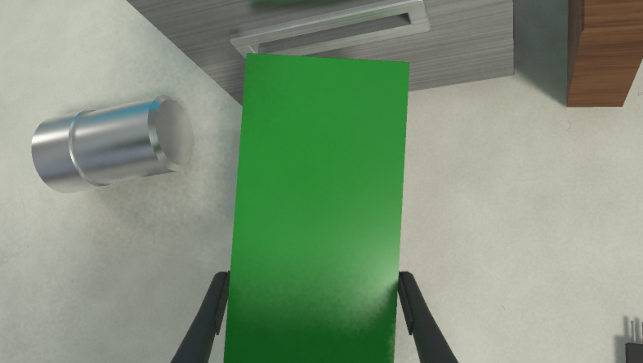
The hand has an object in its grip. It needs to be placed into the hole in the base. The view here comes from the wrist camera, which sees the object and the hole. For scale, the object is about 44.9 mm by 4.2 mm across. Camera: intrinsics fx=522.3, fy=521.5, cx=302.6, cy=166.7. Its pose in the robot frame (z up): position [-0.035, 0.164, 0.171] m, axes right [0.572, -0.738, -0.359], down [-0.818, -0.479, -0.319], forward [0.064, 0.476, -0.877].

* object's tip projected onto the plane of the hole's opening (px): [327, 36]
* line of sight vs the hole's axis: 56 degrees
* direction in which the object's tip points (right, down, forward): [0.07, -1.00, 0.07]

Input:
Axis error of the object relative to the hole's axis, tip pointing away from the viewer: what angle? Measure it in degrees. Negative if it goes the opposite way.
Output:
-16

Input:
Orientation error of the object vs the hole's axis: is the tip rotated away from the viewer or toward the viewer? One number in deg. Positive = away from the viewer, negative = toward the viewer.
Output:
-16
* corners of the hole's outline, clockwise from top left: [249, 46], [407, 13], [411, 25], [257, 56]

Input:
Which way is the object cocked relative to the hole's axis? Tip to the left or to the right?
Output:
right

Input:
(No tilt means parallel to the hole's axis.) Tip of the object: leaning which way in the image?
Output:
Right

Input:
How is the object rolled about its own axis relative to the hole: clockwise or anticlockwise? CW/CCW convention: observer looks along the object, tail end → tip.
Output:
clockwise
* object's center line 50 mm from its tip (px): [316, 239]

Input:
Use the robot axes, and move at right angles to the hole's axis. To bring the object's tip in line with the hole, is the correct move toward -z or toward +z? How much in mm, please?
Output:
0.0 mm

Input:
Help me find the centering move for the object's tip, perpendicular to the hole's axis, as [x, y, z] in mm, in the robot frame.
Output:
[0.0, 0.0, 0.0]
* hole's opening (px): [327, 36]
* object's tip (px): [327, 59]

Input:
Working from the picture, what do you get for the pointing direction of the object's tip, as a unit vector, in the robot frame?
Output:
[0.86, 0.46, 0.23]

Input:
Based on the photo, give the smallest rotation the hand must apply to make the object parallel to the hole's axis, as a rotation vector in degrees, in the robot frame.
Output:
[-8, 11, 8]
